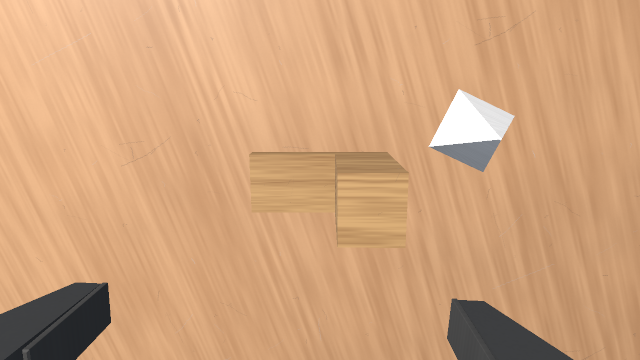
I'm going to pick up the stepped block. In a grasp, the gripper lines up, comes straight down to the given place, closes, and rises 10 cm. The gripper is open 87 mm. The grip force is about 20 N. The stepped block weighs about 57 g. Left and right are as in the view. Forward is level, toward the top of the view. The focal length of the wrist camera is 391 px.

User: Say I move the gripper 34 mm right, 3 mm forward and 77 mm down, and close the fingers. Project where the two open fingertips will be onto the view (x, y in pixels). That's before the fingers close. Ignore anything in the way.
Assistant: (279, 208) and (474, 216)

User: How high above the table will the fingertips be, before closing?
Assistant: 72 mm

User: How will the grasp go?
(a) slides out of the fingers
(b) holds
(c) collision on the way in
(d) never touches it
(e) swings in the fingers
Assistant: d

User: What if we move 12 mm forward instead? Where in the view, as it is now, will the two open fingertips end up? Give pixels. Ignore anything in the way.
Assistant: (104, 258) and (452, 274)
